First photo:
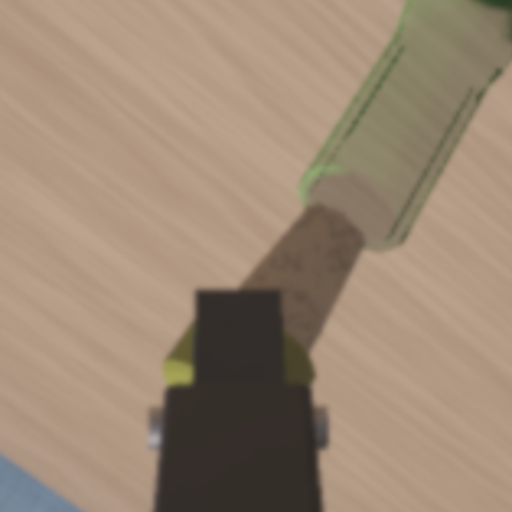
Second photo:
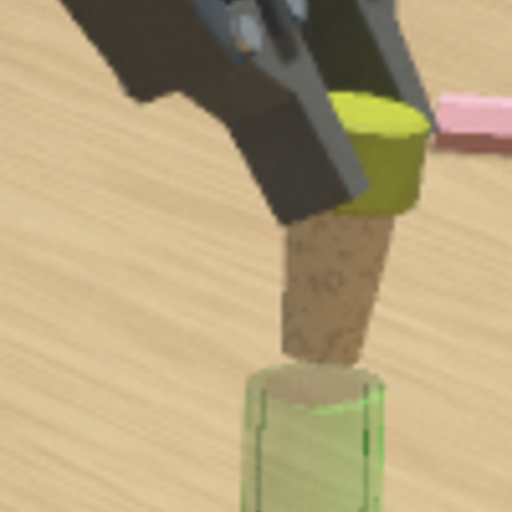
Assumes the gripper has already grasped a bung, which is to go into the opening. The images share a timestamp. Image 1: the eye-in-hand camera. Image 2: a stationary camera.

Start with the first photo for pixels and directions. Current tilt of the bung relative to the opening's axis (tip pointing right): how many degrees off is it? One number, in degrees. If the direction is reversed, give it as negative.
2
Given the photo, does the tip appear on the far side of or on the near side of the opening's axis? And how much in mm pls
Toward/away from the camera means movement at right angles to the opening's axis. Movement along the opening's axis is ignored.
1 mm to the near side
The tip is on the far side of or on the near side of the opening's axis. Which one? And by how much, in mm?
1 mm to the near side
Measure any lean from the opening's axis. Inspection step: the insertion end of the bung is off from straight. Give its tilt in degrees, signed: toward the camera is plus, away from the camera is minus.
8°
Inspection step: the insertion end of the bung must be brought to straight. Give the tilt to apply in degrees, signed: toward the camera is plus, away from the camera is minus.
-8°
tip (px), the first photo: (334, 227)
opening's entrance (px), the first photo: (352, 210)
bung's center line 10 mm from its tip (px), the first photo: (300, 279)
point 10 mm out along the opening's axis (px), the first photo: (324, 258)
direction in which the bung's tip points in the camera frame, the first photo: [0.53, -0.78, 0.33]
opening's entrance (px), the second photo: (315, 386)
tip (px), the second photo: (319, 354)
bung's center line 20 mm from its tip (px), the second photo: (342, 206)
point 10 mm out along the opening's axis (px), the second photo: (317, 314)
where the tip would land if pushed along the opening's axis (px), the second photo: (318, 389)
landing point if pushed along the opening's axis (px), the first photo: (348, 205)
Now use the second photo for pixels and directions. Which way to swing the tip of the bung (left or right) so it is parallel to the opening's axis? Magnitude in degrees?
7° right
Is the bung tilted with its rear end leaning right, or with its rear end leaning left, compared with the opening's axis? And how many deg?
7° right
